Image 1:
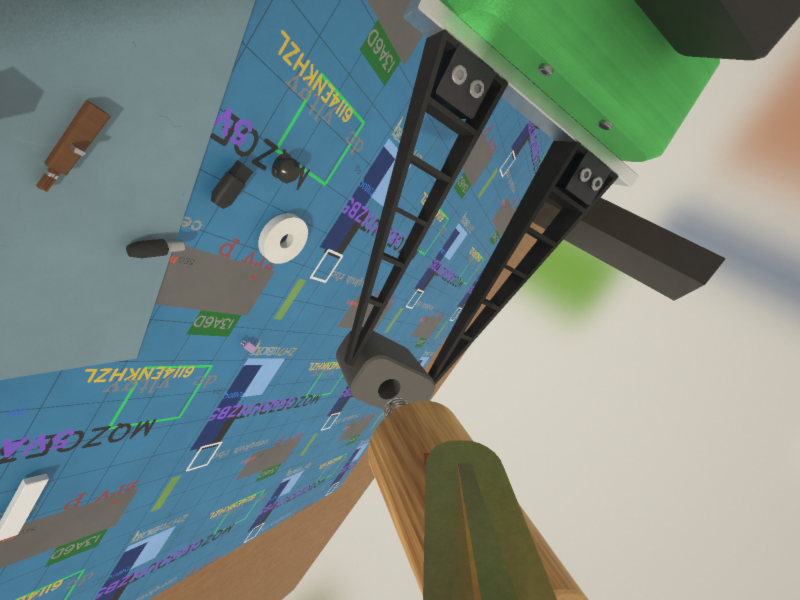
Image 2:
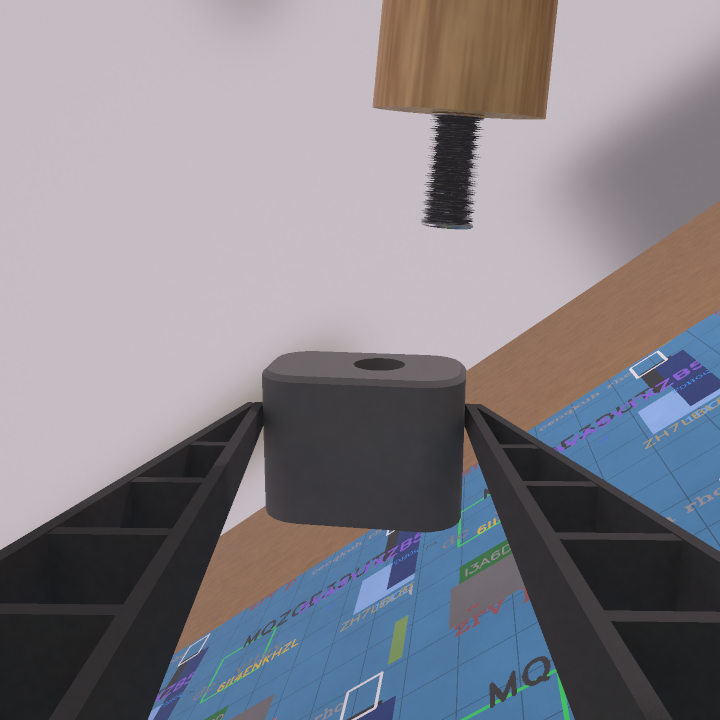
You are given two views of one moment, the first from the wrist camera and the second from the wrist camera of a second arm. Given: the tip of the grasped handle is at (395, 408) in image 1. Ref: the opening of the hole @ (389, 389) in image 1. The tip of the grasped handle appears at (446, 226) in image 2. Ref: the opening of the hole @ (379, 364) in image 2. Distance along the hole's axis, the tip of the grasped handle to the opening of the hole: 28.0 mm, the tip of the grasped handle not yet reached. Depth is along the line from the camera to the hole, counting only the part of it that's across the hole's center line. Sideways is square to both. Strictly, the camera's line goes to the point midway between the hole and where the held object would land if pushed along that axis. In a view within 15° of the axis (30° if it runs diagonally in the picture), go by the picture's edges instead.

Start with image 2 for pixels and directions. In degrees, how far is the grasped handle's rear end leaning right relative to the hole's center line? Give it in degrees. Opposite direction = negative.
4

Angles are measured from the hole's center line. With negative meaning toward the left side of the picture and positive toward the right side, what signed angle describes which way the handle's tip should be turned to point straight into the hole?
+4°

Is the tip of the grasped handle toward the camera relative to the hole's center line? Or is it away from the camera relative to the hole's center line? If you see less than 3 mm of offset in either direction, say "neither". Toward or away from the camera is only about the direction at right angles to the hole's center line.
Toward

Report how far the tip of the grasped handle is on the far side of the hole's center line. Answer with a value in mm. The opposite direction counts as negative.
-6

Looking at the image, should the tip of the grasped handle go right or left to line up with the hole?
Left

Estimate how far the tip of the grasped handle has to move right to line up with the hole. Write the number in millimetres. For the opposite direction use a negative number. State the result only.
-12

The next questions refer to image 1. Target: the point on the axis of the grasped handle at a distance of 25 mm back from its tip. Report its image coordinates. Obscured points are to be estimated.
(421, 454)

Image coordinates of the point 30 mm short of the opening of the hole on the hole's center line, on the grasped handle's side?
(416, 433)

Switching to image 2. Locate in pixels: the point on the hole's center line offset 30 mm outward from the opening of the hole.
(380, 212)

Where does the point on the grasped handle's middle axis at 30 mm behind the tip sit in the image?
(464, 52)

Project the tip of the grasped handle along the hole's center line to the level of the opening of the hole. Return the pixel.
(442, 373)

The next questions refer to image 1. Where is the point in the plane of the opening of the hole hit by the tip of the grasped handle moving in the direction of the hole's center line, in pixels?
(372, 369)

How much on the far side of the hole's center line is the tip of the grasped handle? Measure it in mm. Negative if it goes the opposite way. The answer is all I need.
-14

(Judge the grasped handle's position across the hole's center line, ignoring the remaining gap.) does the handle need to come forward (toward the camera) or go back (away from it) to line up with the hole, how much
back, 14 mm
